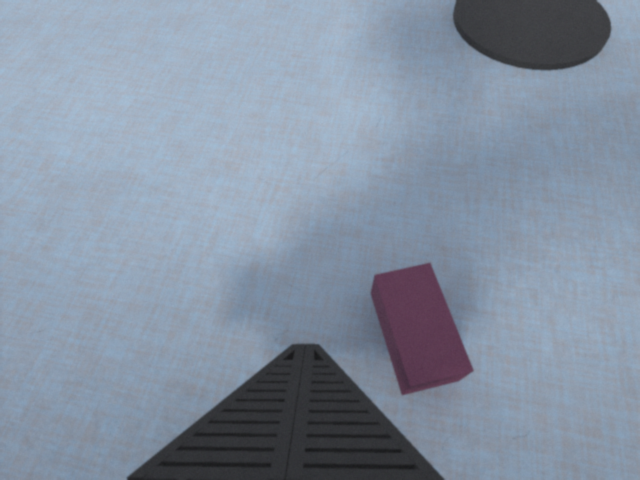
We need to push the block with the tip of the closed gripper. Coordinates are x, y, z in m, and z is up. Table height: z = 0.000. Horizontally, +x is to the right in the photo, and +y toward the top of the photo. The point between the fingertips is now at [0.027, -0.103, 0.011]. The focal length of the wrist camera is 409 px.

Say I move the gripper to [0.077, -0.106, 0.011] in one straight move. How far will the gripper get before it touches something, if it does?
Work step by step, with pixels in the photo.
Path of the gripper's tip: [305, 356] to [459, 361]
Height above the table: 0.011 m to 0.011 m
After 0.024 m, a finger hits the block at [410, 386].
Answer: About 0.024 m
